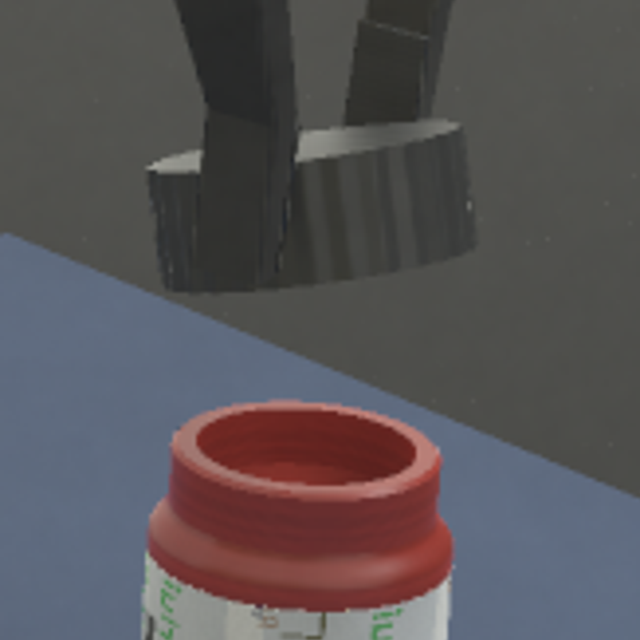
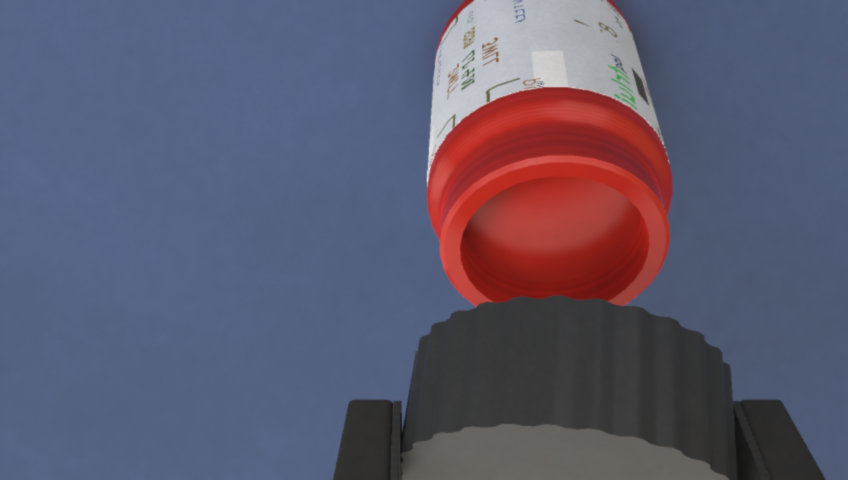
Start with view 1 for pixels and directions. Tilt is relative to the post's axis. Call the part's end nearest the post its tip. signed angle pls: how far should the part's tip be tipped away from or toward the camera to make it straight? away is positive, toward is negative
+11°
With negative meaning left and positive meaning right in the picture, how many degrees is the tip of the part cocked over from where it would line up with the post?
11°
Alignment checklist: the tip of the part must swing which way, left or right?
left
